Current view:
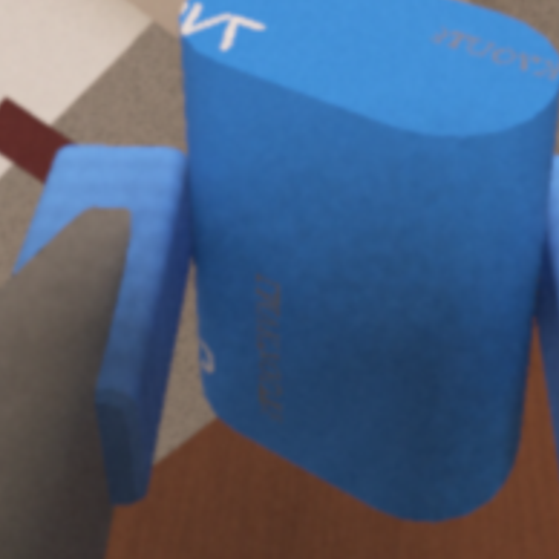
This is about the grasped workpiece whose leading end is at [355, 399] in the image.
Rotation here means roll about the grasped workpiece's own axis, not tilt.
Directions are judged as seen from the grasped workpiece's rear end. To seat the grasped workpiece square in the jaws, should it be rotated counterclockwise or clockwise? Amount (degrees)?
30 degrees counterclockwise

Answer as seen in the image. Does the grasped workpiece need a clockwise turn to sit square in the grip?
no
